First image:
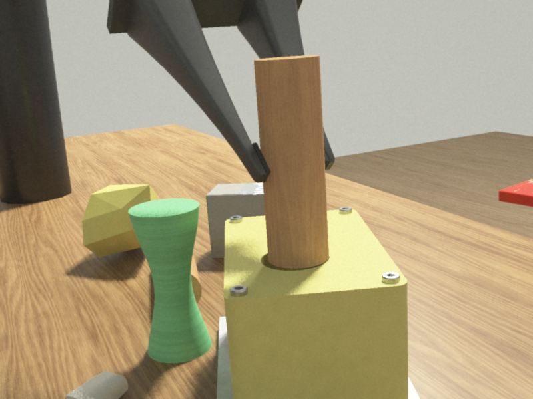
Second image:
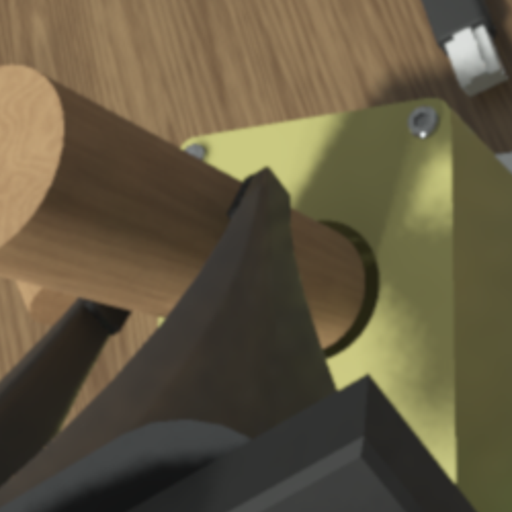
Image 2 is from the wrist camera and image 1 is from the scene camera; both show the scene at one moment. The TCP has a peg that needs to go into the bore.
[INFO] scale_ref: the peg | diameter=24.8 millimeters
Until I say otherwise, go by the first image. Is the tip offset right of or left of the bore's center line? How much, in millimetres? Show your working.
Tip at [298, 257], bore at [295, 258]
Gap along the axis ≈ 0.2 mm
Pushed straight in, it lands at [298, 258]
Its miss has a component of 3.7 px right
Scale that way ≈ 2.47 px/mm
Offset = 3.7 / 2.47 = 1.5 mm
=> Right, 1.5 mm
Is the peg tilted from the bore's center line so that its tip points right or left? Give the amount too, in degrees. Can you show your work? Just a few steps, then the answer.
Tip at [298, 257]
50 mm back along its center line: [291, 135]
If it were straight, that would be at [291, 135]
The difference has a component of 0.2 px left
At about 2.6 px/mm, that's 0.2 / 2.6 = 0.1 mm
Its tail end leans asin(0.1 / 50) = 0° that way
=> 0°
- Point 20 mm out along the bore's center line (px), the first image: [292, 210]
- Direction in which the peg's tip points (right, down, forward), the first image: [0.07, 0.97, 0.25]
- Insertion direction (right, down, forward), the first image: [0.07, 0.97, 0.25]
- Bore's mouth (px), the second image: [315, 289]
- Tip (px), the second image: [308, 288]
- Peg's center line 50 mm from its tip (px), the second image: [142, 223]
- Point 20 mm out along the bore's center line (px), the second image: [260, 267]
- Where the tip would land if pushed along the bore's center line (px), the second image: [308, 288]
